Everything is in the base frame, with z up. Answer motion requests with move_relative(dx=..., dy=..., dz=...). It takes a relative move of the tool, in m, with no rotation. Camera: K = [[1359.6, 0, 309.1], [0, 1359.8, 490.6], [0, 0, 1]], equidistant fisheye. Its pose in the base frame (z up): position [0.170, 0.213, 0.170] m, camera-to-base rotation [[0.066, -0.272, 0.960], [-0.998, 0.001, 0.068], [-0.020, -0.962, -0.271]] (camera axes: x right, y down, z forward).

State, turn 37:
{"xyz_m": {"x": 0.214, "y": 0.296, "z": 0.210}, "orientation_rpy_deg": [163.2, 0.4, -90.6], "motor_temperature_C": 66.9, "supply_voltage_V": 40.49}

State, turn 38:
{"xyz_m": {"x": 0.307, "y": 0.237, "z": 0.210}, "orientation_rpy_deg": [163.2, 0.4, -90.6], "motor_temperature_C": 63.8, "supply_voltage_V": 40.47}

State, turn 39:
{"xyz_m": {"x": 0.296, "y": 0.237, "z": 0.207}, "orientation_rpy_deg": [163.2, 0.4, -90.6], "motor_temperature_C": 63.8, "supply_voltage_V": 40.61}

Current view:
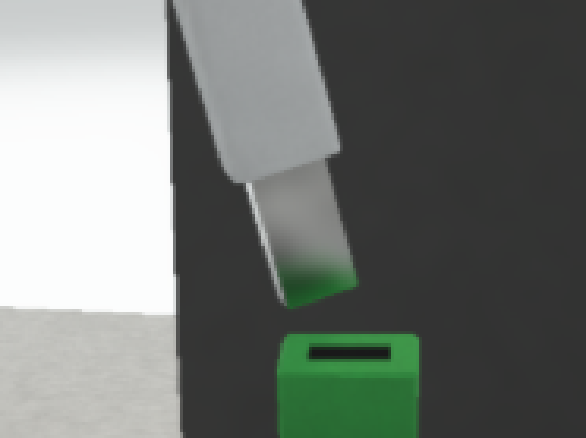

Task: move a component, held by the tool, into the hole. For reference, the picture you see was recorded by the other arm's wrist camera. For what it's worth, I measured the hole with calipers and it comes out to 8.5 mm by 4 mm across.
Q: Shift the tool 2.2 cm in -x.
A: move_relative(dx=-0.022, dy=0.000, dz=0.000)
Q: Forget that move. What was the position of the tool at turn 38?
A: {"x": 0.307, "y": 0.237, "z": 0.210}
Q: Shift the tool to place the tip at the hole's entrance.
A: move_relative(dx=-0.009, dy=-0.004, dz=-0.005)
